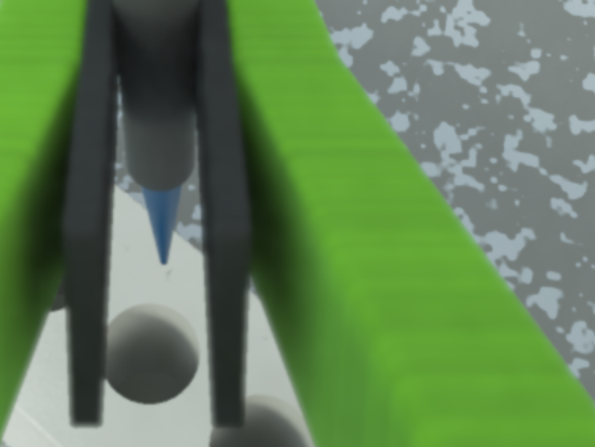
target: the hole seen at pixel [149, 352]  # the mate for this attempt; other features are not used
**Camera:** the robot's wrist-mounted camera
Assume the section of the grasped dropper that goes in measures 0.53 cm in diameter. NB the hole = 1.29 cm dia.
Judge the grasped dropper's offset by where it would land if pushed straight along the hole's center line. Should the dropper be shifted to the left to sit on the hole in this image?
Yes
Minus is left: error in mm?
1.8 mm
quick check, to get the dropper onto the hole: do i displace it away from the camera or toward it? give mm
toward the camera, 7.6 mm
